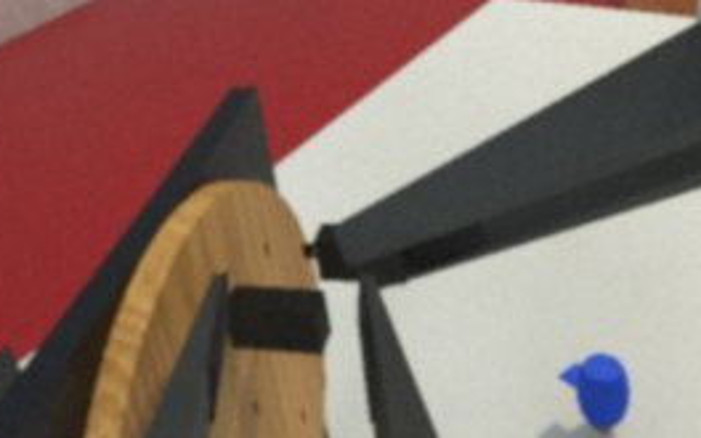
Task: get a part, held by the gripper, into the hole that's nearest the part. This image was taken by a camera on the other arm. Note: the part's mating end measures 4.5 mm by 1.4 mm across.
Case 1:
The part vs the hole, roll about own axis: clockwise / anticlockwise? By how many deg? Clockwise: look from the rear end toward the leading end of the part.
Can't tell exactly from this view: probably between 41.0 degrees clockwise and 31.0 degrees anticlockwise. A closer look or another angle would help.
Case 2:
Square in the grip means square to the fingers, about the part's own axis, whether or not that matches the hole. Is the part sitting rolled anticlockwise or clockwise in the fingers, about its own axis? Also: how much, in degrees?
Hard to tell from this view: probably between 47.0 degrees clockwise and 25.0 degrees anticlockwise. A closer look or another angle would help.
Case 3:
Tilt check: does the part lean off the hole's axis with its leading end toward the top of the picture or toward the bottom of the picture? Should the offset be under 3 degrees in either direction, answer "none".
none
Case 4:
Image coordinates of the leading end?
(303, 250)
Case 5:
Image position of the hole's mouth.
(266, 249)
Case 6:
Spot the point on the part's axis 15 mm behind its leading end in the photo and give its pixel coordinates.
(358, 253)
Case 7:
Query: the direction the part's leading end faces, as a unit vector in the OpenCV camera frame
[-0.95, 0.00, 0.31]
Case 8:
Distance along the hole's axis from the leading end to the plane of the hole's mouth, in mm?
10.2 mm
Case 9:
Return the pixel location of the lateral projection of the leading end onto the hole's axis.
(303, 251)
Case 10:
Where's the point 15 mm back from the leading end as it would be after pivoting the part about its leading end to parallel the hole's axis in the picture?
(358, 253)
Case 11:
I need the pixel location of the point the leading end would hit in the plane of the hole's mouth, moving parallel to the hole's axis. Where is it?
(267, 249)
